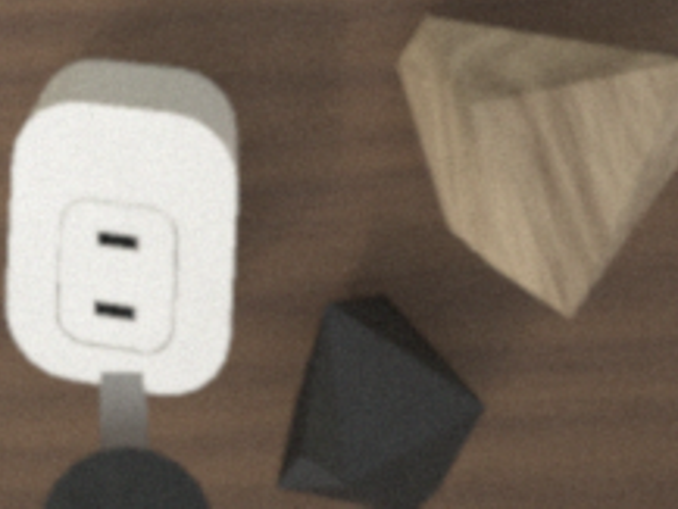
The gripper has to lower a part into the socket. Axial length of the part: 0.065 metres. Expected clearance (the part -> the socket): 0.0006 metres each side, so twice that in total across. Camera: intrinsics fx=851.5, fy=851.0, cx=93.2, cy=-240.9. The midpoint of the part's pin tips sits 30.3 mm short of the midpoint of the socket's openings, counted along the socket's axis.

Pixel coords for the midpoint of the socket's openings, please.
[116, 275]
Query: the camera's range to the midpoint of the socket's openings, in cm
17.8 cm
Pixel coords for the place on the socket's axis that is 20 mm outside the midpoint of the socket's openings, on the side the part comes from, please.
[99, 354]
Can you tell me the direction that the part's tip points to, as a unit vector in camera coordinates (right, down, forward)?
[0.00, 0.00, 1.00]
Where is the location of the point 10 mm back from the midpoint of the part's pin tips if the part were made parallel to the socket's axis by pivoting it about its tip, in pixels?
[111, 477]
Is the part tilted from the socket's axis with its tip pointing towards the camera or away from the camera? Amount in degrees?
2° away
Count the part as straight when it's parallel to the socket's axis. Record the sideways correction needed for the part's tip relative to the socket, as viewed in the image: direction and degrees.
Right, 9°
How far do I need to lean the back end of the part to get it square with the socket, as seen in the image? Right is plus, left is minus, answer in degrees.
-9°
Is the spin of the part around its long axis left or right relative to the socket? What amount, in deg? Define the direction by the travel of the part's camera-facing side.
3° left
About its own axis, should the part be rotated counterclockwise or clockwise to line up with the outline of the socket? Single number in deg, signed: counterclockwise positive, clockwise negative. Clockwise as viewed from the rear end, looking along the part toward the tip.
-3
